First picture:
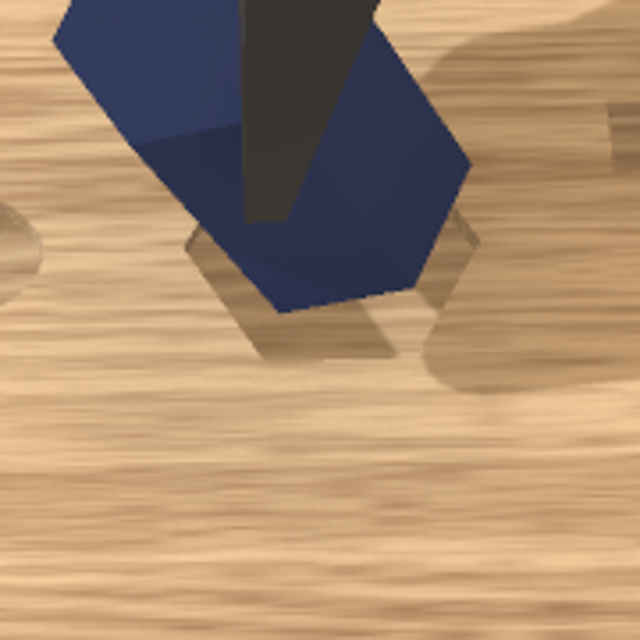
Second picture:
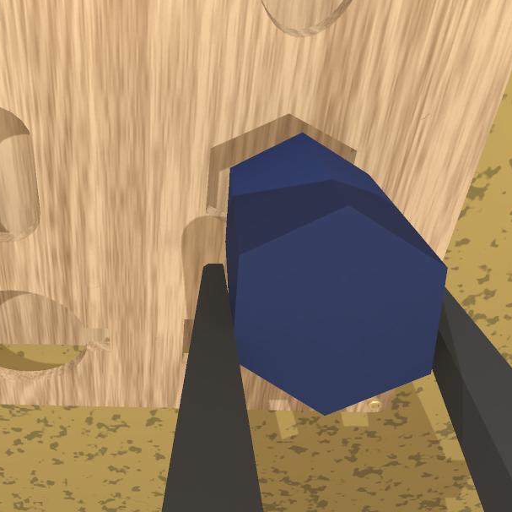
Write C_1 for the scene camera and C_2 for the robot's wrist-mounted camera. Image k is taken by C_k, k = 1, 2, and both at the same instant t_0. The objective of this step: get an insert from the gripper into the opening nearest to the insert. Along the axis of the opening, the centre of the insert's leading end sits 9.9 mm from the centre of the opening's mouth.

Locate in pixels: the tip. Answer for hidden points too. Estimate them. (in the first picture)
(337, 191)

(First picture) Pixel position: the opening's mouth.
(332, 244)

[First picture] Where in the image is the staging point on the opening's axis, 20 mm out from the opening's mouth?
(341, 173)

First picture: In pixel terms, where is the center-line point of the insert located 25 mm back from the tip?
(280, 118)

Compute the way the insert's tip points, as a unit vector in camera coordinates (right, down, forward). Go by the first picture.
[0.36, 0.33, 0.87]

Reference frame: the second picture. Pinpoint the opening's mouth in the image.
(278, 183)

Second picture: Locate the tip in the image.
(295, 208)

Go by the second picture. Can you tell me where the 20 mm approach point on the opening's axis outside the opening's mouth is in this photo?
(289, 234)

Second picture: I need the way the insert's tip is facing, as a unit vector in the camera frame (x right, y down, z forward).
[0.10, -0.27, 0.96]

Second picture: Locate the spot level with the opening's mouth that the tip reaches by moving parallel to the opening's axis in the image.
(289, 184)

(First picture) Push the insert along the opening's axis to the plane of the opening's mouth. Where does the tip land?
(333, 226)

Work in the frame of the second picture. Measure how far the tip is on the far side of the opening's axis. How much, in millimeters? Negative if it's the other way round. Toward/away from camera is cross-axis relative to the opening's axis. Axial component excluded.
1.2

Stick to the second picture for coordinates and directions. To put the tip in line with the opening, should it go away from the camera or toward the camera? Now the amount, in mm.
1.2 mm toward

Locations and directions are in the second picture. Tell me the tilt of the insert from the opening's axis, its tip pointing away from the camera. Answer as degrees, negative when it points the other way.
22

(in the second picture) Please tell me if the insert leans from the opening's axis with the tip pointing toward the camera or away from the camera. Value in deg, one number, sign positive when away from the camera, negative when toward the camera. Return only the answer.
22

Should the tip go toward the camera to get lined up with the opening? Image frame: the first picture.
Yes

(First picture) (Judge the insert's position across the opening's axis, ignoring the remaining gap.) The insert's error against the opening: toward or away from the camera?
Away
